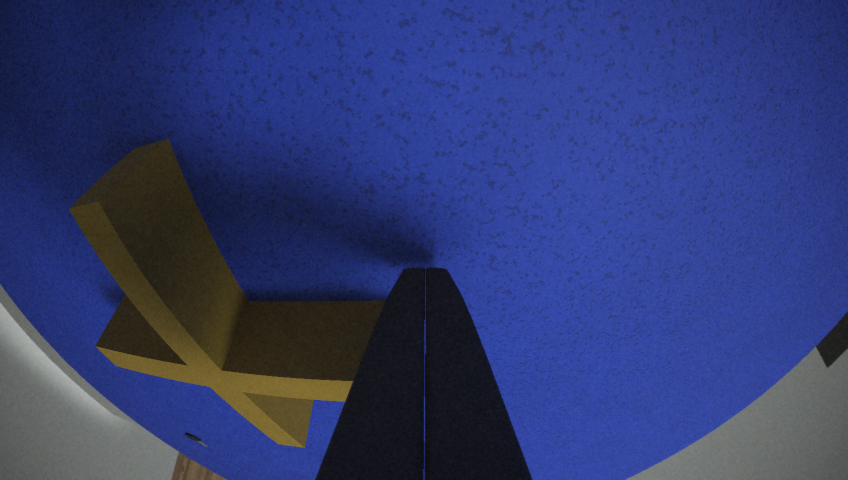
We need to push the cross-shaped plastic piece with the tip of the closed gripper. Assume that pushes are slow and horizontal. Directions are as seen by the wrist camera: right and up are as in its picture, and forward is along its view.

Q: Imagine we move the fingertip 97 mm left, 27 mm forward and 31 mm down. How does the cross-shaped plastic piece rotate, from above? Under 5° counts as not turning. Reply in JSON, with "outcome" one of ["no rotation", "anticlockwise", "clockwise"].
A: {"outcome": "no rotation"}

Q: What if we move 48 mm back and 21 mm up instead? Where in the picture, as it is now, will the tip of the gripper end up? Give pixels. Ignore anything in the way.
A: (426, 189)
